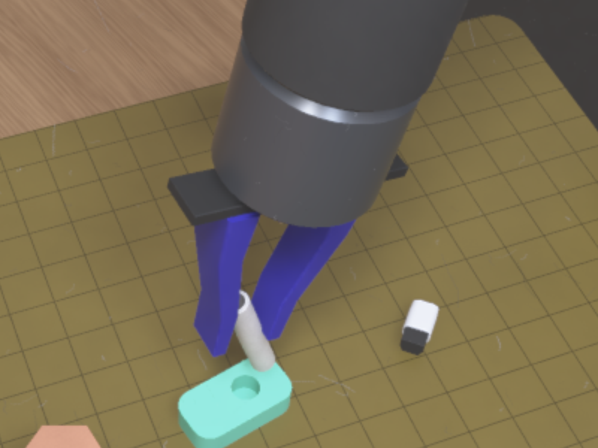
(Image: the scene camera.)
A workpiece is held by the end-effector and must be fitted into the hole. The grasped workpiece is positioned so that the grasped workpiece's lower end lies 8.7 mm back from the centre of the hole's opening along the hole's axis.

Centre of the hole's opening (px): (245, 387)
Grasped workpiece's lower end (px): (262, 360)
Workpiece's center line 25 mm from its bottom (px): (252, 338)
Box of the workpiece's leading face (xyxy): [250, 349, 275, 371]
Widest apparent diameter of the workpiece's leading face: 25 px
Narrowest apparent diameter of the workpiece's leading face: 22 px
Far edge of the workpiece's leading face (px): (263, 349)
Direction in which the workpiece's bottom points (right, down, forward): [0.23, 0.42, 0.88]
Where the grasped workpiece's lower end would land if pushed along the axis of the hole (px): (261, 369)
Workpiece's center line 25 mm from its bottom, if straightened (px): (265, 332)
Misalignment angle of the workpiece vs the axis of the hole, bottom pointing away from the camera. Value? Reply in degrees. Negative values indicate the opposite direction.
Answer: +9.1
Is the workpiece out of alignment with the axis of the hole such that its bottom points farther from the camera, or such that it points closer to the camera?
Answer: Farther
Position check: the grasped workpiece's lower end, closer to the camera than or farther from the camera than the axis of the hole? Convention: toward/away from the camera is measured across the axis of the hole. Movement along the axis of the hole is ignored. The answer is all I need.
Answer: Farther
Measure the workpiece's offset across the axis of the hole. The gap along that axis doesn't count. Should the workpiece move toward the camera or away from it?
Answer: toward
